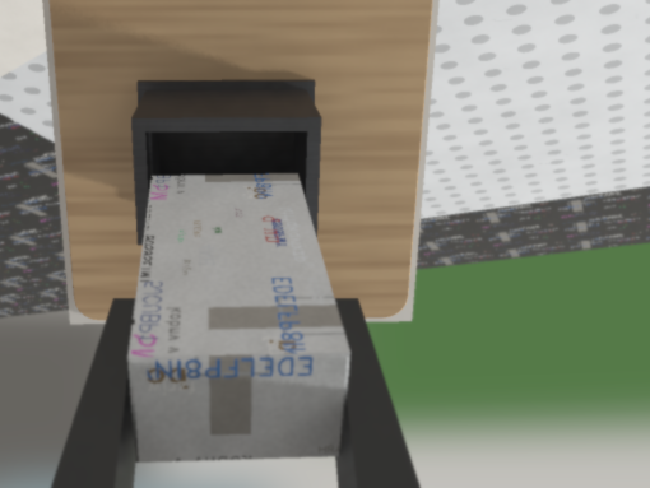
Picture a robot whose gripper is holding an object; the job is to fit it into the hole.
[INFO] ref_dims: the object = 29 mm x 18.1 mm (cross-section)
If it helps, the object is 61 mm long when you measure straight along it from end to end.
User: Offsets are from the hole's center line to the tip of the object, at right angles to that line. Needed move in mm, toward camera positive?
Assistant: 6 mm

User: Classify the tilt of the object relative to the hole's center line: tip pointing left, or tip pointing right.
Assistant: left

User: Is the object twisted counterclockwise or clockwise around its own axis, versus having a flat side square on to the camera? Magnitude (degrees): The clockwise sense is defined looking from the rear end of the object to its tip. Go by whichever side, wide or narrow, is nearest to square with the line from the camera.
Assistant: clockwise, 4°

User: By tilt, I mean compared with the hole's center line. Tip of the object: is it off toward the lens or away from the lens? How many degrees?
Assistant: Toward the lens, 7°

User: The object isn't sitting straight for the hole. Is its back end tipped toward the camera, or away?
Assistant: Away

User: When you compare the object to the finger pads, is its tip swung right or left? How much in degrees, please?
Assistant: left, 3°

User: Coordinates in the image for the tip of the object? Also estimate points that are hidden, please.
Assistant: (225, 214)

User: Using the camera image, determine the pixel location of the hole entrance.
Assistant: (226, 183)

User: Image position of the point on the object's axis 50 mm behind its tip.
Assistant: (236, 362)

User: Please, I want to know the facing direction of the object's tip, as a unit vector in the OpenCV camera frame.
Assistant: [-0.04, -0.46, 0.89]

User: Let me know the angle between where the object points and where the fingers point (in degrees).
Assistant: 19°

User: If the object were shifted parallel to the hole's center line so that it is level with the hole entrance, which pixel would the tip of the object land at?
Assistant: (225, 210)

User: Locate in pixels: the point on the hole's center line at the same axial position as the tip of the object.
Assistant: (227, 187)
